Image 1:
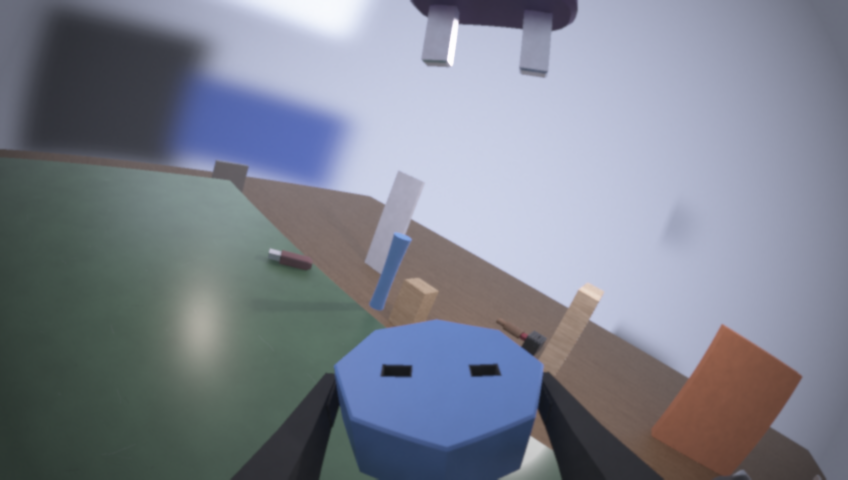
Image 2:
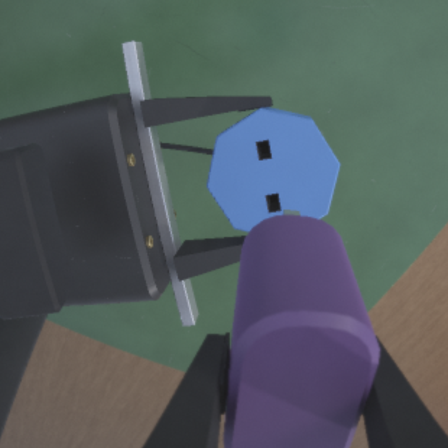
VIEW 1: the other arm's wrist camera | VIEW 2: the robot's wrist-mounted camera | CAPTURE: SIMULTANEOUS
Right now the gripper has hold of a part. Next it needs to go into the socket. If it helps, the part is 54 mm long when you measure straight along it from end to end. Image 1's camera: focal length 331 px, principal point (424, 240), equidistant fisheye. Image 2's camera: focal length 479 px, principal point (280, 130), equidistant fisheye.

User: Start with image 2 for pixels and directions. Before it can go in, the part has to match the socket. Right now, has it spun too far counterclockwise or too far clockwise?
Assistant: clockwise

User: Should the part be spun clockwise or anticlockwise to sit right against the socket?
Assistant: anticlockwise

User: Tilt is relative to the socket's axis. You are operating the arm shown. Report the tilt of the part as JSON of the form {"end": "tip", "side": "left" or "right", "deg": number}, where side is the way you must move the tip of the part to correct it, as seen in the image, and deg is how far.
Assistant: {"end": "tip", "side": "right", "deg": 3}

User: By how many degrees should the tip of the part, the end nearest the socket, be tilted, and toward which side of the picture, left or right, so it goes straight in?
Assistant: 3° to the right

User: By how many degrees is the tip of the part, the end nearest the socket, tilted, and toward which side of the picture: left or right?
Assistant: 3° to the left

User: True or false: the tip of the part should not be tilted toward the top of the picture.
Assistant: True

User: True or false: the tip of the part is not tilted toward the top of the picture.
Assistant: False

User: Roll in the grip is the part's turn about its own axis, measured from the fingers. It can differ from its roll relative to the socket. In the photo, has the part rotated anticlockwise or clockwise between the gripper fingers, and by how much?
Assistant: It has rotated 6° clockwise between the fingers.

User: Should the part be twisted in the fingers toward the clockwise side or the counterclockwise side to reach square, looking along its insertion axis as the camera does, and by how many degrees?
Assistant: the counterclockwise side, 6 degrees

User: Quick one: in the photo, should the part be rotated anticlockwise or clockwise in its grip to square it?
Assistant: It should be rotated anticlockwise in its grip.

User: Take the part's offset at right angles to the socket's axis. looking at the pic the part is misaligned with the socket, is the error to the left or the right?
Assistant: to the right

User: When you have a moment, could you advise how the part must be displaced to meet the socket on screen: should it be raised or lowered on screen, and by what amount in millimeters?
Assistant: Raised, 7.3 mm
